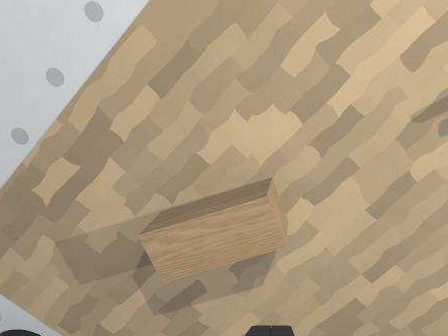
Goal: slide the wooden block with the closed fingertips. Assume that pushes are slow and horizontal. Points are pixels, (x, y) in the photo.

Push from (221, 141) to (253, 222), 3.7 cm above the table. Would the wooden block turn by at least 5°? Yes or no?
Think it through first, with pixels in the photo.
In the photo, it goes mostly down.
The center of mass is at (219, 228). Projected to the push's height, it's at (215, 235).
The push's line passes right of the center of mass.
Pushing down, right of the center of mass, turns it clockwise.
Answer: Yes
